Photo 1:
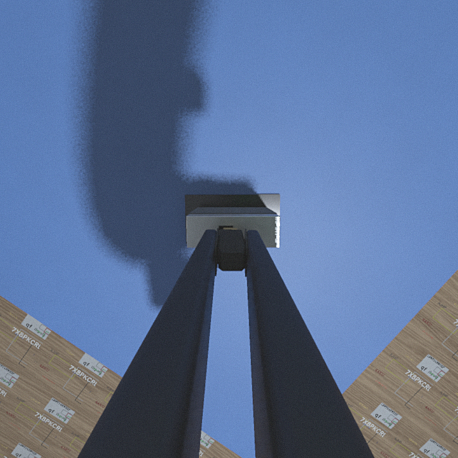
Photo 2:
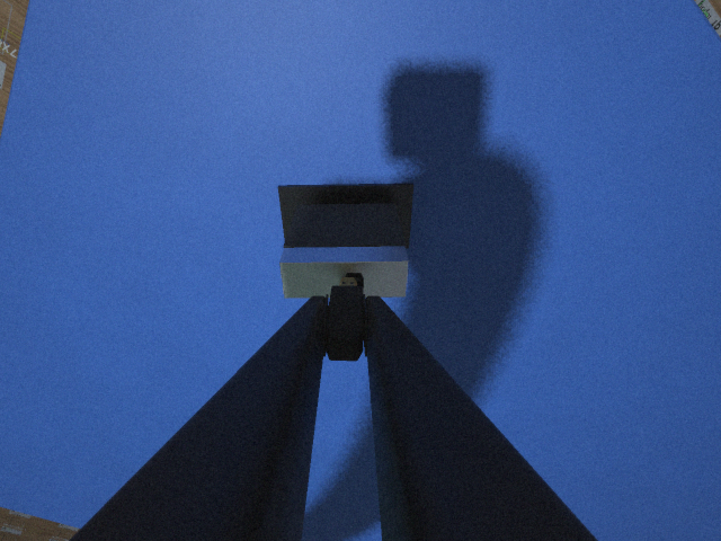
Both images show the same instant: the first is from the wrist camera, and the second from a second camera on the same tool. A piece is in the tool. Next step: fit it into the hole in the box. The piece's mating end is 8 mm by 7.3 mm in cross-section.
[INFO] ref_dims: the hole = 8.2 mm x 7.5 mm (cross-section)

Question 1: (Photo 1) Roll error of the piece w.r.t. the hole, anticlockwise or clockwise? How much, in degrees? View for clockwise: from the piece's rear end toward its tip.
1 degree clockwise

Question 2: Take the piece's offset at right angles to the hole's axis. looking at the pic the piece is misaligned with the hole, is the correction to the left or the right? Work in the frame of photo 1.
to the left

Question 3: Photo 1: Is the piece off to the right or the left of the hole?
It's off to the right.

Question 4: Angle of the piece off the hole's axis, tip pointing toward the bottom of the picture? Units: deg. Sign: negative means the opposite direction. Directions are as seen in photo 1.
-7
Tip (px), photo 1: [230, 233]
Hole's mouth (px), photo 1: [225, 232]
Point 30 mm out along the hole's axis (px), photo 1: [224, 241]
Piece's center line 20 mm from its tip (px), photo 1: [230, 243]
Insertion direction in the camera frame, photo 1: [0.01, -0.16, 0.99]
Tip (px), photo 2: [348, 284]
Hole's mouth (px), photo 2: [354, 280]
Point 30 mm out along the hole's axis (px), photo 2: [354, 323]
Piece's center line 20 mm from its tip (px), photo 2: [346, 307]
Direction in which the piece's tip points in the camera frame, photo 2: [0.03, -0.42, 0.91]
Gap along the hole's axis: 0.3 cm
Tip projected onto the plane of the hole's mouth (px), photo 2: [348, 280]
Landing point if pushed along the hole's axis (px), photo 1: [230, 232]
